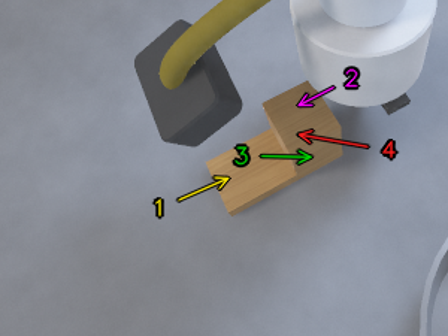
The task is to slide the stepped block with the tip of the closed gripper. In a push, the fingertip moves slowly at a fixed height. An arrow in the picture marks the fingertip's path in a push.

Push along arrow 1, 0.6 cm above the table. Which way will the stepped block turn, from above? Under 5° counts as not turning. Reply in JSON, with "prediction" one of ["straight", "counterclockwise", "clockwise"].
{"prediction": "straight"}

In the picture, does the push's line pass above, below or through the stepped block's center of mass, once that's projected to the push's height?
Through it

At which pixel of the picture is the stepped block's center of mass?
(292, 140)

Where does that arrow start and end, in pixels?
From (178, 200) to (228, 178)
